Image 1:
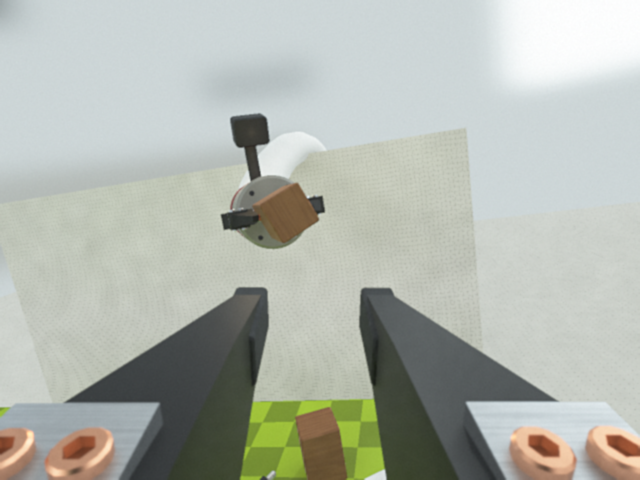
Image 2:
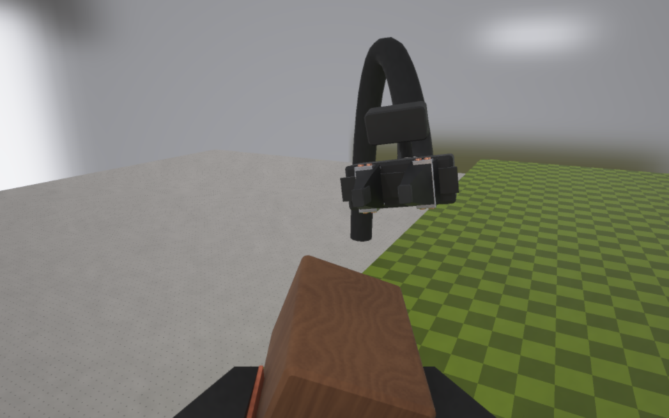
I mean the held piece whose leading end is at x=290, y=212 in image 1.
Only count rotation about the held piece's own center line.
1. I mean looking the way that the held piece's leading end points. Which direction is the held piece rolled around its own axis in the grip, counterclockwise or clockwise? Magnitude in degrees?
21° clockwise
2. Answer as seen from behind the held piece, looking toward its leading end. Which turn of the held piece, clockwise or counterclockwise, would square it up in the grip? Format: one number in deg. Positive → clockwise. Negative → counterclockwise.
-21
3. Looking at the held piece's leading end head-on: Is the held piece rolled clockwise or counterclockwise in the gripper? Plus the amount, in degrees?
21° counterclockwise
